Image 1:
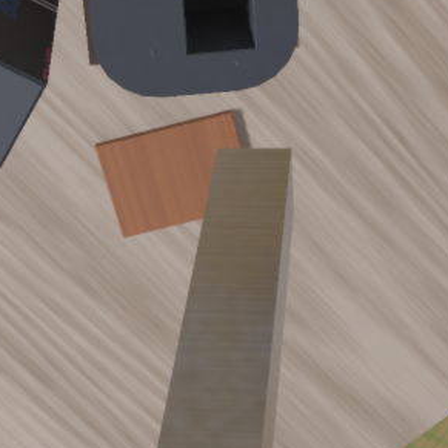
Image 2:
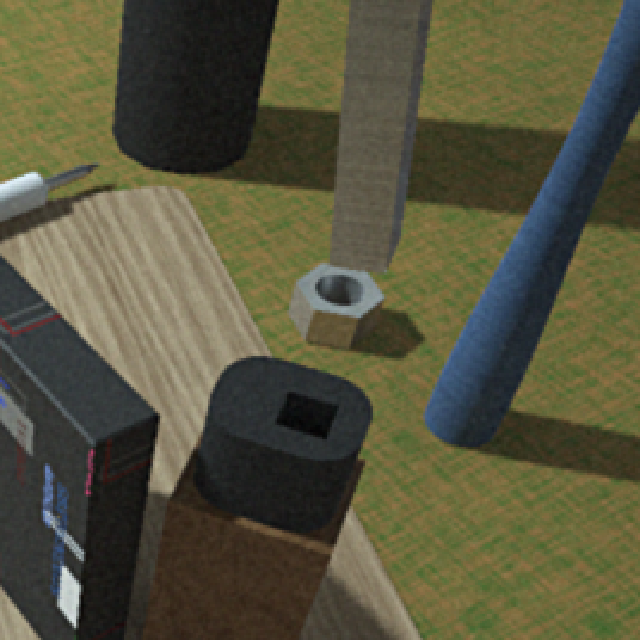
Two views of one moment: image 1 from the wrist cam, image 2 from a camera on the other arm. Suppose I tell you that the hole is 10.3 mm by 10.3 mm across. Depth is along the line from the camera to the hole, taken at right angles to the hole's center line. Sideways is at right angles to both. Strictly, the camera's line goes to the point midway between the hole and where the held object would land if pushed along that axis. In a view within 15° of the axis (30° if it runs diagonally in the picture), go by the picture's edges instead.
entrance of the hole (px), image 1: [219, 19]
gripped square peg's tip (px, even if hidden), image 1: [256, 177]
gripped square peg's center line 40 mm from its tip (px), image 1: [227, 379]
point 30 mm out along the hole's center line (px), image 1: [234, 94]
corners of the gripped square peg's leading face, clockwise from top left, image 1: [223, 150], [286, 150], [288, 205], [226, 204]
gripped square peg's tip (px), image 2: [364, 256]
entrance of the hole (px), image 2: [308, 414]
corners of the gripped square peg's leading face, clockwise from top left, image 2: [347, 238], [394, 244], [382, 273], [333, 267]
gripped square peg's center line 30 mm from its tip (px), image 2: [383, 79]
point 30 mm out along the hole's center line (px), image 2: [346, 292]
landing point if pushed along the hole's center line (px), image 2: [305, 437]
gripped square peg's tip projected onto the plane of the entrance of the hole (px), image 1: [231, 57]
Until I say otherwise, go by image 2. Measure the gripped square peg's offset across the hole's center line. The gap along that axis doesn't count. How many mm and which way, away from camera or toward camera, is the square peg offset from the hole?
6.4 mm toward the camera.
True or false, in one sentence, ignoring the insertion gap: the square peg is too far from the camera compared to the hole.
False, it is not too far from the camera.
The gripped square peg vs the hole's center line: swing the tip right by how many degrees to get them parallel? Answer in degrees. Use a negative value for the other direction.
-9.5
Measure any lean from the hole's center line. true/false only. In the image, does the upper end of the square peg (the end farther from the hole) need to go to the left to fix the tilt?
false
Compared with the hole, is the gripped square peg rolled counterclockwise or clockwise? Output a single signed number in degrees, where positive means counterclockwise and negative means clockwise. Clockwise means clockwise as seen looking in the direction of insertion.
-1.0
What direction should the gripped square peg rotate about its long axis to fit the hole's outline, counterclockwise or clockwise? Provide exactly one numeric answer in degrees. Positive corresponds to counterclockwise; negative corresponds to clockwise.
1.0
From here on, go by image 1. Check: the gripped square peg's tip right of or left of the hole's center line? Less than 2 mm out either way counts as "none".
none
